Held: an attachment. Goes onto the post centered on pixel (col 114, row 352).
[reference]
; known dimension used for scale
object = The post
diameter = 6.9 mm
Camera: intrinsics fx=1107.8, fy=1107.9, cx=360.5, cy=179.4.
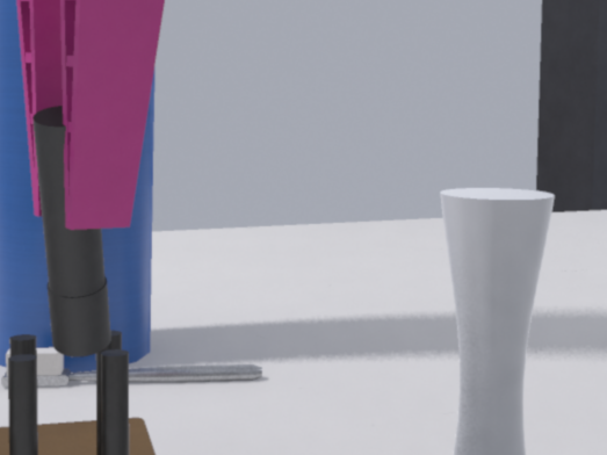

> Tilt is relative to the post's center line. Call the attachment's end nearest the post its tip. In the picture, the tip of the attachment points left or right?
right
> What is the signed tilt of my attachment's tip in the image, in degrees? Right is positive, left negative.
3°
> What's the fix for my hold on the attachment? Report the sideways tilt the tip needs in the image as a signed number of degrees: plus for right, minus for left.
-3°
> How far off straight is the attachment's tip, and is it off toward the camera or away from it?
19°, away from the camera
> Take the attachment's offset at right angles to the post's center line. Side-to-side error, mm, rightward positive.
-7.9 mm
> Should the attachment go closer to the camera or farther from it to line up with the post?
Farther
